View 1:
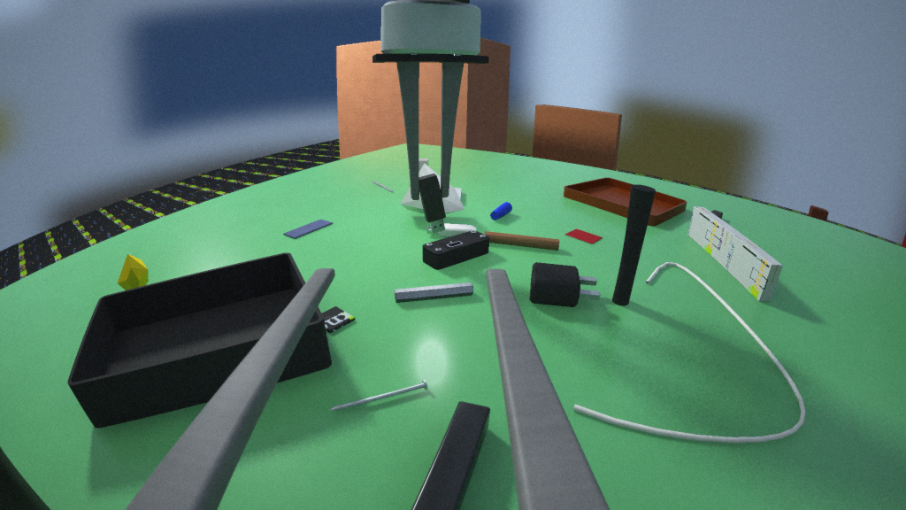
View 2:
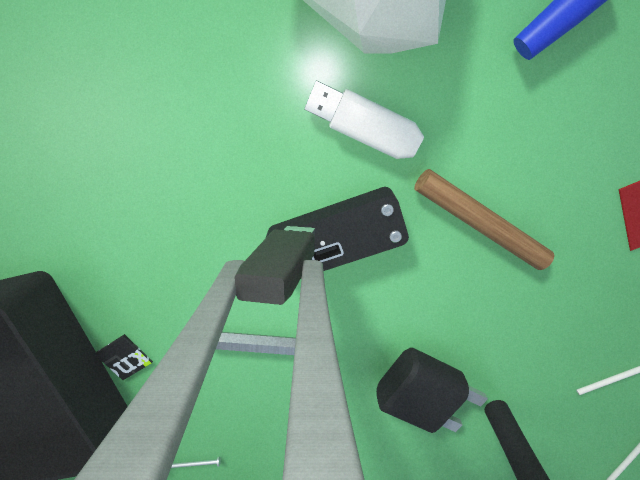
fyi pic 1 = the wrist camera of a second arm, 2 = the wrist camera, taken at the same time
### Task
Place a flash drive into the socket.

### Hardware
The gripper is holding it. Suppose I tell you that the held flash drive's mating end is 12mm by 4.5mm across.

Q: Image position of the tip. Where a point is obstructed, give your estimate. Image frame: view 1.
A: (438, 231)

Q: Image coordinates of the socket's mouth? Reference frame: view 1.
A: (454, 244)

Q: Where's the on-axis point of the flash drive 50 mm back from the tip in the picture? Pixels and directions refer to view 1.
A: (427, 177)

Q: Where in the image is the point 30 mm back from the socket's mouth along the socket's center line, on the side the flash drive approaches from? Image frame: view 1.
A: (455, 211)

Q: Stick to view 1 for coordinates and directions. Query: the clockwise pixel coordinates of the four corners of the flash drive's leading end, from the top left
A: (431, 232), (444, 228), (445, 230), (432, 233)

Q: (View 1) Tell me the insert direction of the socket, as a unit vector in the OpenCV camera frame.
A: [-0.02, 0.91, 0.42]

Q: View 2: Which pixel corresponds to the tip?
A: (300, 231)

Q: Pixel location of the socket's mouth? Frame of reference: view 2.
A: (326, 253)

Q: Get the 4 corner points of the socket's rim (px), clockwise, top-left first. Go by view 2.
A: (311, 252), (338, 244), (341, 253), (315, 262)

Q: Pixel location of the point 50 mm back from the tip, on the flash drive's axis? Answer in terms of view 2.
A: (260, 288)

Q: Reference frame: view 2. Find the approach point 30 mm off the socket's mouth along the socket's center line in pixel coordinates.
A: (327, 286)

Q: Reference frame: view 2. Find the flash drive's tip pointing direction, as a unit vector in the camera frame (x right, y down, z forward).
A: [0.20, -0.37, 0.91]

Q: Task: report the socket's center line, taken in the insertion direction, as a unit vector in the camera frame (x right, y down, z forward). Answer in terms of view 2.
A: [0.00, -0.40, 0.92]

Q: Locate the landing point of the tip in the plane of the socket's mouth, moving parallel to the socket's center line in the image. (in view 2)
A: (301, 224)

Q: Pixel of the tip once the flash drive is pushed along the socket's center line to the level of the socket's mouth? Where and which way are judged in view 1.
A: (438, 239)

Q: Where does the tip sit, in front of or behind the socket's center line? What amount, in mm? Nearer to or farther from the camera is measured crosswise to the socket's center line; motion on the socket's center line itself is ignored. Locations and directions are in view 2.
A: In front, 12.9 mm

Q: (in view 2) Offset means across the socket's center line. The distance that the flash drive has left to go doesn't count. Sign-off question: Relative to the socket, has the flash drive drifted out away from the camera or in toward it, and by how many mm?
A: In toward the camera, 12.9 mm

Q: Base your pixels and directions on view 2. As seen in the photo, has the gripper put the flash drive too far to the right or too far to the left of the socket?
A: It has put it too far to the left.

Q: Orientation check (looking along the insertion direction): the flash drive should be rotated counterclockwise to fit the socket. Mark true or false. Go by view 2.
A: True

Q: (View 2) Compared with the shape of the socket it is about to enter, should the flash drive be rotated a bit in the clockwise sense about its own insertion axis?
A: No

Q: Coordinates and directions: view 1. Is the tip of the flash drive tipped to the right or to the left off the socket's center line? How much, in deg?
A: Right, 11.2 degrees

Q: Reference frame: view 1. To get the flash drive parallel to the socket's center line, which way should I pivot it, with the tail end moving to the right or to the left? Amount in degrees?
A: Right, 11.2 degrees

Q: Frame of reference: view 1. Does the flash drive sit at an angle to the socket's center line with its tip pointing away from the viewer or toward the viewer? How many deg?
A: Away, 2.0 degrees
